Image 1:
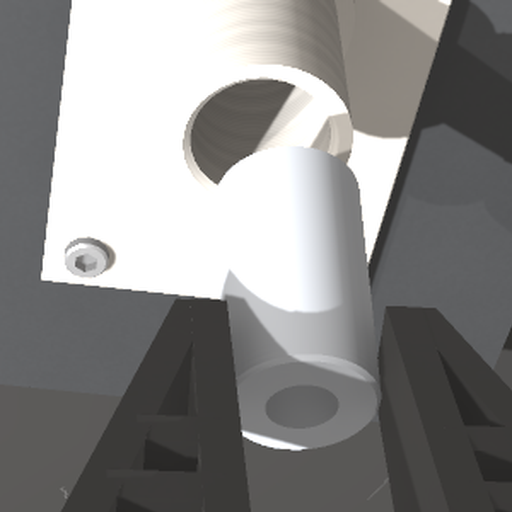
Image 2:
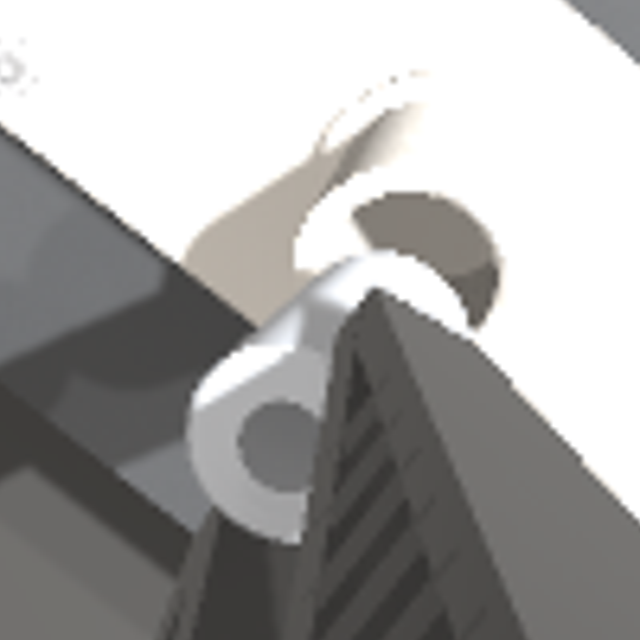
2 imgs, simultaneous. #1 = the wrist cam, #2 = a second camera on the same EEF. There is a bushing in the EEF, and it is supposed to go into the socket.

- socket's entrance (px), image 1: (260, 143)
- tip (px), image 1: (287, 198)
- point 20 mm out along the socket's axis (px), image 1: (269, 270)
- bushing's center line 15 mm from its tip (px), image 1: (295, 315)
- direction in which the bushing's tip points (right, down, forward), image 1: [-0.01, -0.84, 0.55]
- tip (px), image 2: (381, 340)
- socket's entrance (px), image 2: (408, 278)
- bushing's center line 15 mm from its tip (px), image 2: (328, 398)
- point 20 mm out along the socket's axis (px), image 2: (376, 367)
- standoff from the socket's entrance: 9.2 mm
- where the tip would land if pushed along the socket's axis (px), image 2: (395, 300)
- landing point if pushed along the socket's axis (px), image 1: (282, 143)
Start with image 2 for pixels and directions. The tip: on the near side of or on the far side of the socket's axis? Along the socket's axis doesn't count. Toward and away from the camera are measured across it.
far side
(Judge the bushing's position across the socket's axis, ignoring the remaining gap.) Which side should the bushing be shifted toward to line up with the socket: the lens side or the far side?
the lens side
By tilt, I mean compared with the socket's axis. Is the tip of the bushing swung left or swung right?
It's swung right.
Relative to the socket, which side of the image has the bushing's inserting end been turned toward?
Right
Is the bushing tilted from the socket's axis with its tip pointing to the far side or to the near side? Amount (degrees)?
1° to the far side
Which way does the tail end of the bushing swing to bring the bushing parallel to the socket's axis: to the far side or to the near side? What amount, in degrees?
1° to the far side
